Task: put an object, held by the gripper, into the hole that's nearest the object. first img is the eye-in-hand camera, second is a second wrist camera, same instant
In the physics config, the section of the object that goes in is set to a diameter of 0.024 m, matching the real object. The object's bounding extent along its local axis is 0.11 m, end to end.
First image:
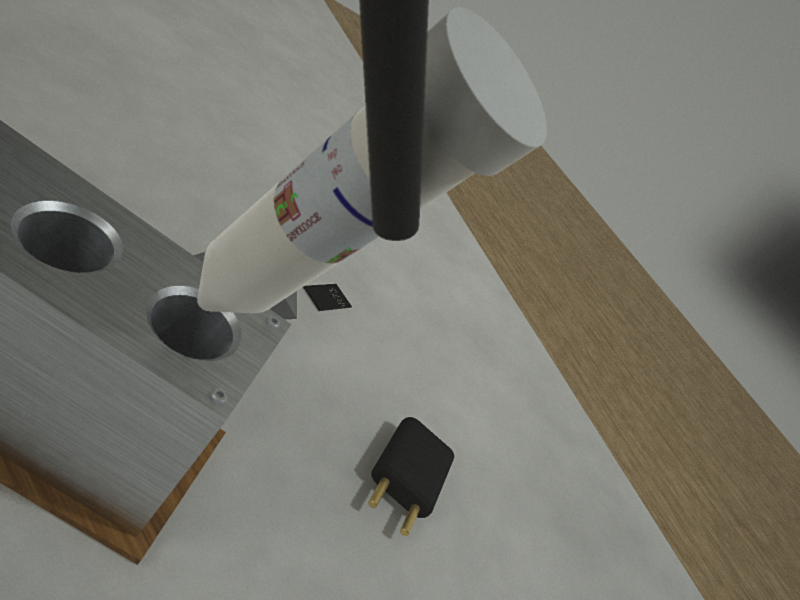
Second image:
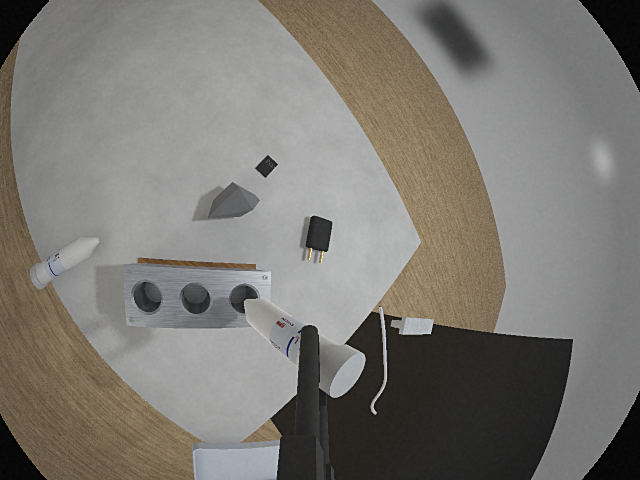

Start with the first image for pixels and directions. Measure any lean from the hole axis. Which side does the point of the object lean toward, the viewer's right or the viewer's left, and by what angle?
The viewer's left, 12°

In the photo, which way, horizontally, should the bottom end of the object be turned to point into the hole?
Right

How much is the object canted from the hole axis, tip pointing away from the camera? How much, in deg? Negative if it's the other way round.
+15

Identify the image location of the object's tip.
(206, 301)

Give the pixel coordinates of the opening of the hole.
(196, 322)

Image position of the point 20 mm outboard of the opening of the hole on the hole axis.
(223, 278)

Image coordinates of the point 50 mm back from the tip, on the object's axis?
(305, 226)

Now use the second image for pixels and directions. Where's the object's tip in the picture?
(246, 302)

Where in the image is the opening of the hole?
(245, 300)

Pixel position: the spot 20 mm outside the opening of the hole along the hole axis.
(250, 304)

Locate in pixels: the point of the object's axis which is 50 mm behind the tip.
(280, 329)

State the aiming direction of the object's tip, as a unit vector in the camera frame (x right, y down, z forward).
[-0.68, -0.17, 0.71]

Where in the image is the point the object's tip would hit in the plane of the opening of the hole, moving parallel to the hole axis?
(244, 300)

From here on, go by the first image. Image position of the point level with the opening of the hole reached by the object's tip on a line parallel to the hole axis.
(194, 321)

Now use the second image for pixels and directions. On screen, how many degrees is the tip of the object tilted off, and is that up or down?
13°, up

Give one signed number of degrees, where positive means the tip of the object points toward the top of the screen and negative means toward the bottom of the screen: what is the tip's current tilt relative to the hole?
13
